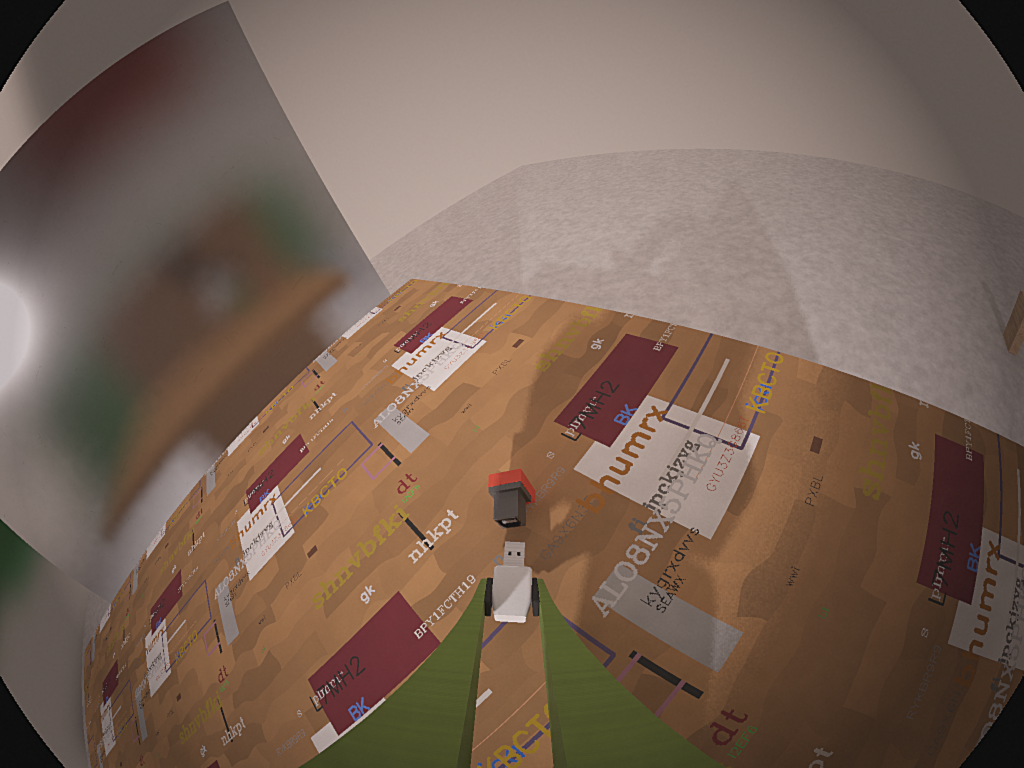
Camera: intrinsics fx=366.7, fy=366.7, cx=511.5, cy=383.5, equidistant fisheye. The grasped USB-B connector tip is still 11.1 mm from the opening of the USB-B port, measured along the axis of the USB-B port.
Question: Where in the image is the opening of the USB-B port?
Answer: (509, 523)
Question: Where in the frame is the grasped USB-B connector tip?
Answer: (515, 545)
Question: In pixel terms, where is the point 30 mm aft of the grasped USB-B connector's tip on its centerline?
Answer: (510, 612)
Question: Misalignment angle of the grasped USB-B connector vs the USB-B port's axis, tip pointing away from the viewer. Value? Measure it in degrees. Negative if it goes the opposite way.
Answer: 7
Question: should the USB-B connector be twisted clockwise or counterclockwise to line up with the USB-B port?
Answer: counterclockwise
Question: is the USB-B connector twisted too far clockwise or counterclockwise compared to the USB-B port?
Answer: clockwise
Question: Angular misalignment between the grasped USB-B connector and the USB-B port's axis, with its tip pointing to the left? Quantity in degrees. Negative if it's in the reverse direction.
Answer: -3
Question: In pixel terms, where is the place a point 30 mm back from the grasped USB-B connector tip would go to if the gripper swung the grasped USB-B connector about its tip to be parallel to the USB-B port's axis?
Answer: (514, 615)
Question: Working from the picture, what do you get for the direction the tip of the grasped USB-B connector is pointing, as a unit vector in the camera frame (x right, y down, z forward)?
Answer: [0.06, -0.59, 0.81]
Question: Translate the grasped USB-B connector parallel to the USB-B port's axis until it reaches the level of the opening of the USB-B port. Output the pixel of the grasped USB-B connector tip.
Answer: (515, 521)
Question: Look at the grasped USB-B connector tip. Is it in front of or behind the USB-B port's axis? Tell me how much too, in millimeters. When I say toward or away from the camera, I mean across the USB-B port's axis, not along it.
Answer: in front, 1.3 mm
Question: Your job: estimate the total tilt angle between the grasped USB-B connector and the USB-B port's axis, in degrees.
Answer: 8 deg
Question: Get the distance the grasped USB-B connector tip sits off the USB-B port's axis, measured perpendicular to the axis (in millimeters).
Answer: 2.6 mm
